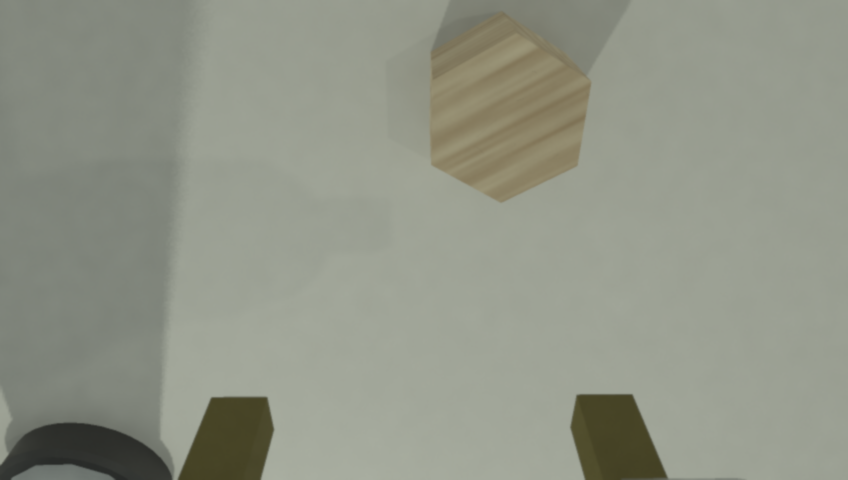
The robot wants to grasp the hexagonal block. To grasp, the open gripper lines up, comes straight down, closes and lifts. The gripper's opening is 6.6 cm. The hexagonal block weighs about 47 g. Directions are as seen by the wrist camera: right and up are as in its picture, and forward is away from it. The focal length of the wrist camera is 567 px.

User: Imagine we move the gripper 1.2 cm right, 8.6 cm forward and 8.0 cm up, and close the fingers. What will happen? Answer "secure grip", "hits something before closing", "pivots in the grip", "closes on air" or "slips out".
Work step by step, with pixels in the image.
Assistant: Open fingertips: (367, 125) and (544, 124)
Their height above the table: 1.0 cm
Way in: a finger hits the hexagonal block at (578, 160).
Answer: hits something before closing

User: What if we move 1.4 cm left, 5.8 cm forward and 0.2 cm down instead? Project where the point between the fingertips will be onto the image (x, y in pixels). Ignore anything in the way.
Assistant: (380, 359)

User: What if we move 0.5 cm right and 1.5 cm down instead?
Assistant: (443, 474)

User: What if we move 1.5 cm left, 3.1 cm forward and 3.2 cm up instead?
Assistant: (370, 258)

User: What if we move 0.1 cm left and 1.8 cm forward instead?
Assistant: (418, 384)
